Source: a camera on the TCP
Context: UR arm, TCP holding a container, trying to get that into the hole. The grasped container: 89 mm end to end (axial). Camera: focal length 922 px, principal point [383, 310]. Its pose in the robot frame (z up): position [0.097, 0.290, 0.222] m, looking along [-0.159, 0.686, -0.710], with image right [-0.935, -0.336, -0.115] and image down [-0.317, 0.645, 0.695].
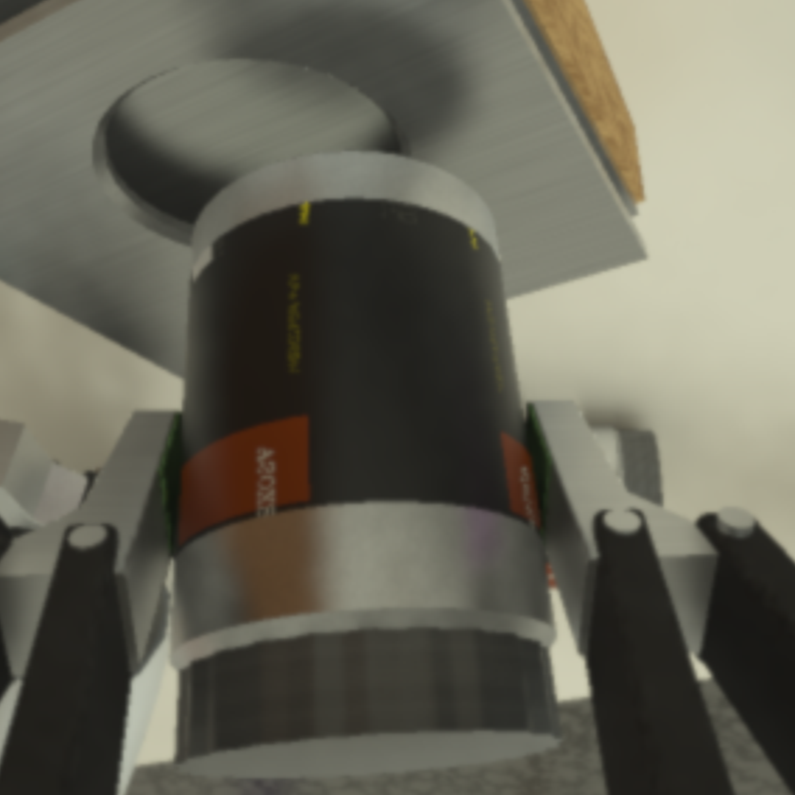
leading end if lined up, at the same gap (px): [253, 245]

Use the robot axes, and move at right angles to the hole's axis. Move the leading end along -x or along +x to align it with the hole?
+x

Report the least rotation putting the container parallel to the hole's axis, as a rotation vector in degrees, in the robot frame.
[-2, 0, -1]
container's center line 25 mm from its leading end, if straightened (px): [347, 360]
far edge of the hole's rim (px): [260, 252]

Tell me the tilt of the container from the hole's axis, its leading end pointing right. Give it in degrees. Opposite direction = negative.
-1

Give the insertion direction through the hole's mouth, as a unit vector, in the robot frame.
[0.24, -0.22, -0.95]

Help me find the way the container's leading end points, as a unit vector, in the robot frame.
[0.25, -0.18, -0.95]
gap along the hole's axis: 17.4 mm
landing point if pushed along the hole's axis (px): [343, 170]
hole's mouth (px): [255, 173]

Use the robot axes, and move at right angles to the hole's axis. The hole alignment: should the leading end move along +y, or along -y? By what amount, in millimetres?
6.0 mm +y

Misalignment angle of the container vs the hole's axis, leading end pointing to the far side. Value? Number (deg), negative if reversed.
2

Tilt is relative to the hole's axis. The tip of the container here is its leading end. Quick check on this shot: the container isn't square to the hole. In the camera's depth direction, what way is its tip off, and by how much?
Away from the camera, 2°

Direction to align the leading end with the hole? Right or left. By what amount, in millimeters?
17.5 mm left

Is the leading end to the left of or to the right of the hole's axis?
right
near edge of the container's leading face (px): [351, 150]
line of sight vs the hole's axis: 52 degrees
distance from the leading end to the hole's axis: 17.5 mm
